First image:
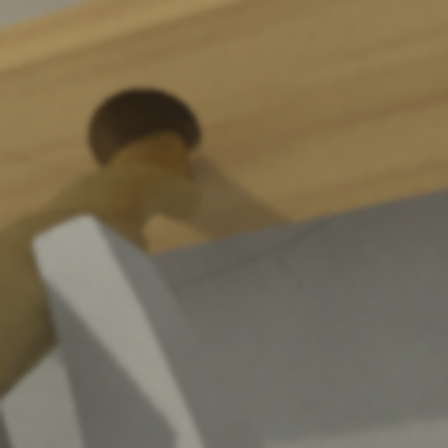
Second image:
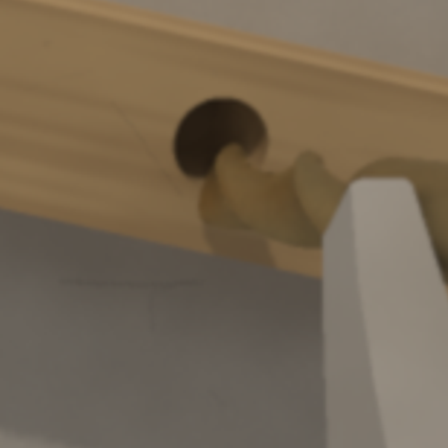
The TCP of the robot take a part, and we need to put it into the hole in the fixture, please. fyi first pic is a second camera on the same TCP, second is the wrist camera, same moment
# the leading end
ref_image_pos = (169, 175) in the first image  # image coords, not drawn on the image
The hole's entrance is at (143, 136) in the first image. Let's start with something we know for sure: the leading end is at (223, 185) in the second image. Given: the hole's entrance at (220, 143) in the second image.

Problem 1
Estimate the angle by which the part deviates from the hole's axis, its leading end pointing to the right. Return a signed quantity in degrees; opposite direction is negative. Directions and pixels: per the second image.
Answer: -1
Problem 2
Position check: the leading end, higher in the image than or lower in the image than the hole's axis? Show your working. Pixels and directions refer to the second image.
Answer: Leading end at (223, 185), hole at (220, 143)
Gap along the axis ≈ 1.0 mm
Pushed straight in, it lands at (220, 183)
Its miss has a component of 39.5 px toward the bottom of the picture
Scale that way ≈ 8.73 px/mm
Offset = 39.5 / 8.73 = 4.5 mm
Final answer: lower
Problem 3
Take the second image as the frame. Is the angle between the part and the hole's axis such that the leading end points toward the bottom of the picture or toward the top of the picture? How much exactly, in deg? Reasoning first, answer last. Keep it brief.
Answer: Leading end at (223, 185)
50 mm back along its center line: (406, 215)
If it were straight, that would be at (388, 331)
The difference has a component of 112.3 px toward the top of the picture
At about 11.73 px/mm, that's 112.3 / 11.73 = 9.6 mm
Its back end leans asin(9.6 / 50) = 11° that way, so its leading end points toward the bottom of the picture
Final answer: down, 11 degrees
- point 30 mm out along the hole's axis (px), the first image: (99, 242)
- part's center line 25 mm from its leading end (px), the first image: (113, 218)
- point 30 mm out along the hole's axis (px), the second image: (307, 212)
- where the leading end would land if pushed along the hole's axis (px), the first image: (170, 171)
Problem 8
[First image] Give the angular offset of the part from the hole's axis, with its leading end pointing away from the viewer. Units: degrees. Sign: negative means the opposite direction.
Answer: 8
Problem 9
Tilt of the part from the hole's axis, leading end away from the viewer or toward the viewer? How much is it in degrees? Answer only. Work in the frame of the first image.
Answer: away, 8 degrees
